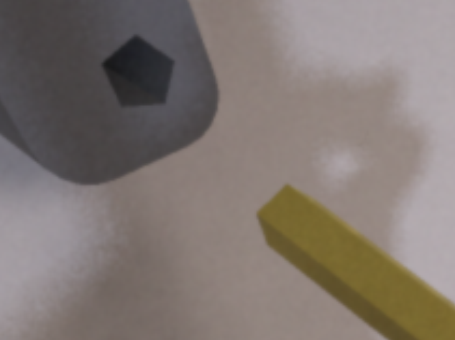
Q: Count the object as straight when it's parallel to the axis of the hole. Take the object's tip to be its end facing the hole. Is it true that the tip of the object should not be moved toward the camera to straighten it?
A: Yes
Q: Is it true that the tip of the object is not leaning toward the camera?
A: No
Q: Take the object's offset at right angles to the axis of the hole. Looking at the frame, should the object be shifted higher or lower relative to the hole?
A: Higher
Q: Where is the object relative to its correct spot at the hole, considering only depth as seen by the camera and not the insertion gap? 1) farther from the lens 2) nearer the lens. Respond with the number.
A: 1
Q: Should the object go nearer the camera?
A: Yes
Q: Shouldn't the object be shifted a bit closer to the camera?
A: Yes
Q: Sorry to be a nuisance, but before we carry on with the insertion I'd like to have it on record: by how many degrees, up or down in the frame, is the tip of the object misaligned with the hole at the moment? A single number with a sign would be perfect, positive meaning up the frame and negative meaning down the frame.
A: +4°
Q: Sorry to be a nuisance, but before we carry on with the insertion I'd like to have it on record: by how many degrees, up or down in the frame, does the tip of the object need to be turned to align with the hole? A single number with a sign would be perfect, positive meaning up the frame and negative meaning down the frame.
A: -4°
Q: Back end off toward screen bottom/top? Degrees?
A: Toward screen bottom, 4°
